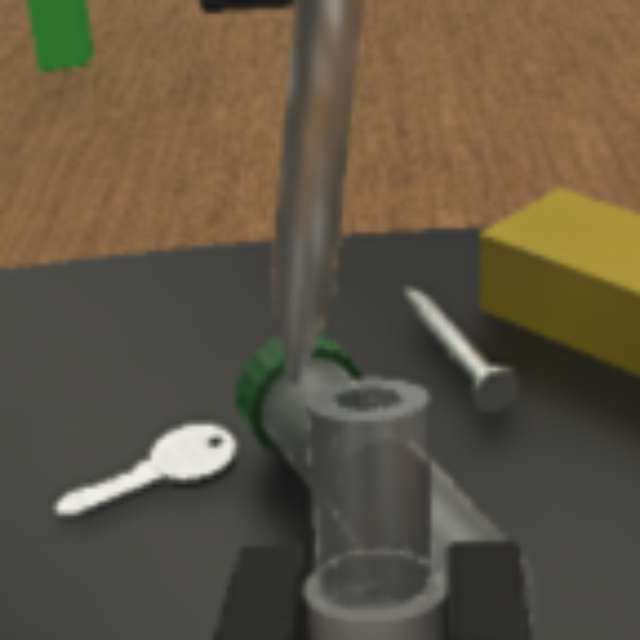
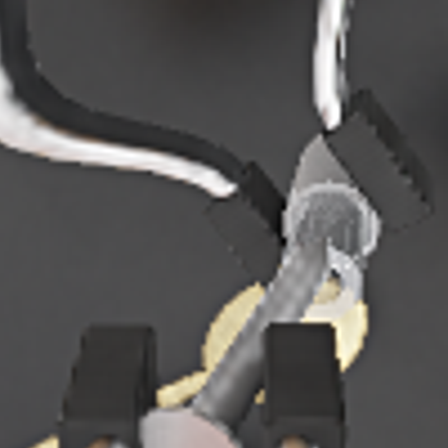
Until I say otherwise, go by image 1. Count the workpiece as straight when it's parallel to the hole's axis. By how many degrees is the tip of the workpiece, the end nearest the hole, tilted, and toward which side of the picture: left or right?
7.4° to the left
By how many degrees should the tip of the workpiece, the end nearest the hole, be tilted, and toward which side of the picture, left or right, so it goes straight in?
7.4° to the right
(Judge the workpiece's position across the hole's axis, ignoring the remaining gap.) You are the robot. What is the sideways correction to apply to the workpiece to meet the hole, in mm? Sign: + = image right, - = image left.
+6 mm
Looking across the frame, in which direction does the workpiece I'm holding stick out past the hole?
To the left.
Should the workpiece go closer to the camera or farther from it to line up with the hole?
Farther
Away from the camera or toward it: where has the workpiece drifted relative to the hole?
Toward it
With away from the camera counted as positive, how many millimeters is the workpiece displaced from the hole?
-6 mm
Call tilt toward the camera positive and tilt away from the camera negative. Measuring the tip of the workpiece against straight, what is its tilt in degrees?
-6.4°
